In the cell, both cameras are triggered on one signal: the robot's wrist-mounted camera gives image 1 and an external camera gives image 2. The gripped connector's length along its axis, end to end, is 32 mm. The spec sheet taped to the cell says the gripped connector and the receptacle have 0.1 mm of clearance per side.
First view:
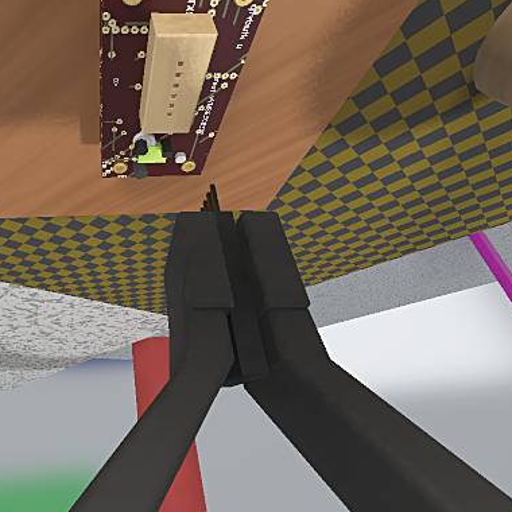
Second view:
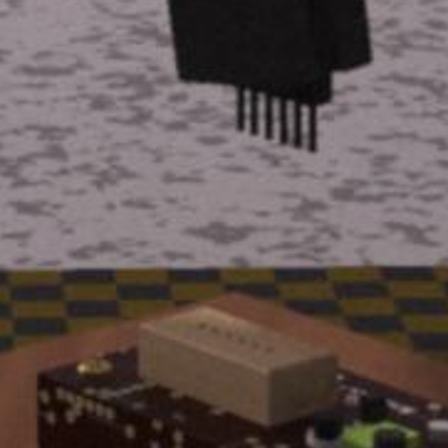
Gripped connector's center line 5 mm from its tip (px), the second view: (276, 104)
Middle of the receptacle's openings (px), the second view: (236, 337)

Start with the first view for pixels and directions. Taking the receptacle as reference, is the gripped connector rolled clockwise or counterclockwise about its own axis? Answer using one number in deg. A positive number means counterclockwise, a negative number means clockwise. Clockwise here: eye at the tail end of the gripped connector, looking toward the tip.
2
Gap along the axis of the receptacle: 27.1 mm
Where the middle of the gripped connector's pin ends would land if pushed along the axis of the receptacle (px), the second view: (275, 342)

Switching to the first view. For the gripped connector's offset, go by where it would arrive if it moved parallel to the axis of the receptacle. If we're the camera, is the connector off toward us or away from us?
away from us

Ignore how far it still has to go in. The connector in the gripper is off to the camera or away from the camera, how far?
Away from the camera, 5.3 mm.
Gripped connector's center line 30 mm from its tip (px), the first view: (233, 370)
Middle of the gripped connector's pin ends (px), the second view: (276, 141)
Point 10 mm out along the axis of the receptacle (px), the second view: (236, 264)
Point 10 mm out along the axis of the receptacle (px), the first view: (182, 123)
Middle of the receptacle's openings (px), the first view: (174, 91)
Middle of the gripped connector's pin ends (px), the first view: (203, 205)
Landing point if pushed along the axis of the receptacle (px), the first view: (181, 109)

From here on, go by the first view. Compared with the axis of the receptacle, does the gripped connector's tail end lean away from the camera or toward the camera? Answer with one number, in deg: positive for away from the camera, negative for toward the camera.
0
